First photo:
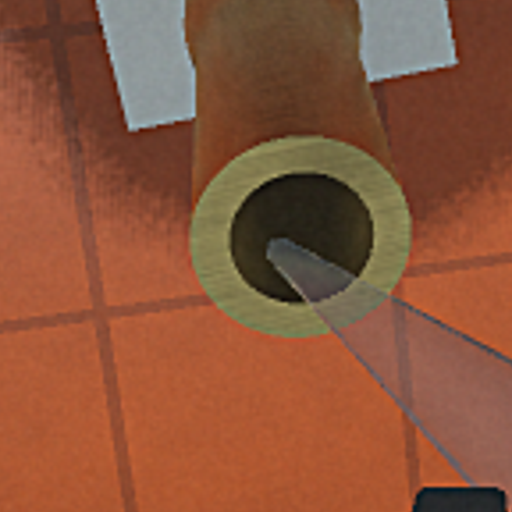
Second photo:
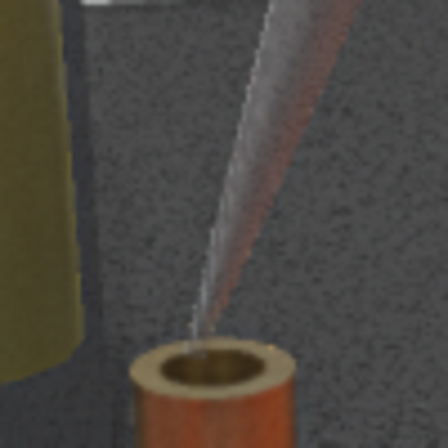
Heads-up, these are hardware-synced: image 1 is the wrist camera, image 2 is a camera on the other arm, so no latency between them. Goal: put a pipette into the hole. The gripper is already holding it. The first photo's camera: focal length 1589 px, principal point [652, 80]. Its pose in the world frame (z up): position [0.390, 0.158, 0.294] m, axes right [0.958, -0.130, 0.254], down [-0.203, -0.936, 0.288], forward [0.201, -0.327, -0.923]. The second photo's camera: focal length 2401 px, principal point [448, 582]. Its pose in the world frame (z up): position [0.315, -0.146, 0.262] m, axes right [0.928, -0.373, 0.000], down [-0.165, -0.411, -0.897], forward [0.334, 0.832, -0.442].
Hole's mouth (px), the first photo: [302, 238]
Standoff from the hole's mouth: 1.9 mm
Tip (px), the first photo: [278, 250]
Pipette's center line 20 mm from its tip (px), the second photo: [249, 190]
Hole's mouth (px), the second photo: [213, 367]
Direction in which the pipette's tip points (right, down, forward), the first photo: [-0.59, -0.23, 0.78]
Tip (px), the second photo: [193, 353]
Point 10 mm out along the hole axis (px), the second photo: [209, 284]

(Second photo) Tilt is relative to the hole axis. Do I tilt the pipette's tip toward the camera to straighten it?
No.

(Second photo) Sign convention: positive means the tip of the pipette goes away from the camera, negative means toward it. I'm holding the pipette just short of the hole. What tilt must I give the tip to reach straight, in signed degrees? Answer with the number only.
4
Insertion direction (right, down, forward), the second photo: [0.00, 0.90, 0.44]
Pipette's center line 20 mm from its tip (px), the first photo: [383, 332]
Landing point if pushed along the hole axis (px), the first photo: [277, 241]
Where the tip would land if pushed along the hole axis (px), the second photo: [194, 369]

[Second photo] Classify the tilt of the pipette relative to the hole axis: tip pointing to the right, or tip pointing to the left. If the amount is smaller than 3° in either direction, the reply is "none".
Left

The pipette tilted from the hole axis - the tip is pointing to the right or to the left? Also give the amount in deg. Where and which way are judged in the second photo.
Left, 21°
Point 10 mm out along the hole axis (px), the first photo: [308, 285]

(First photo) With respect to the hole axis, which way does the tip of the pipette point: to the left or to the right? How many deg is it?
Left, 21°

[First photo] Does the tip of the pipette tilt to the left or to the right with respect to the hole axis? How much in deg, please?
Left, 21°

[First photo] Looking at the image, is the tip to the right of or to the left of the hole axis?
Left

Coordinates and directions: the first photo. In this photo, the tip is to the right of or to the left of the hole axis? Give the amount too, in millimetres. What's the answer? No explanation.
Left, 2.1 mm
